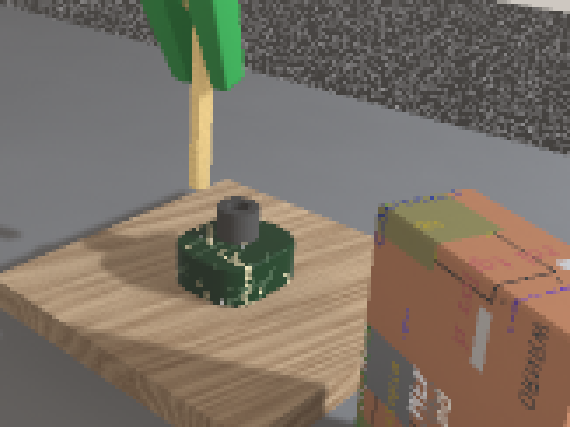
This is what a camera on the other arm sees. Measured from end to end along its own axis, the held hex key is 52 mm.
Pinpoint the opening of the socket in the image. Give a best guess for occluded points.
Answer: (238, 205)
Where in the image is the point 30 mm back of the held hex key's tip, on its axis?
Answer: (203, 77)
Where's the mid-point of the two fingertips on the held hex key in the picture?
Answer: (209, 80)
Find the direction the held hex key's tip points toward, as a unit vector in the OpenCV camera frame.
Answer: [-0.01, 0.91, 0.41]
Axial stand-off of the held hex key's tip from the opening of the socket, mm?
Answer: 1.1 mm
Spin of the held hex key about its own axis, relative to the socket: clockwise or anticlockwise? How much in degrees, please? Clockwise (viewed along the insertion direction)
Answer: Hard to tell from this view: probably between 61 degrees clockwise and 11 degrees anticlockwise. I'd look again from closer, or from another side.
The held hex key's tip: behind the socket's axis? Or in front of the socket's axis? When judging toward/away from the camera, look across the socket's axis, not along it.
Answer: behind
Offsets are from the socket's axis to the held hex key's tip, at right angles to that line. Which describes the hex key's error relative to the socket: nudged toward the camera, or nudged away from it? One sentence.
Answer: It's nudged away from the camera.
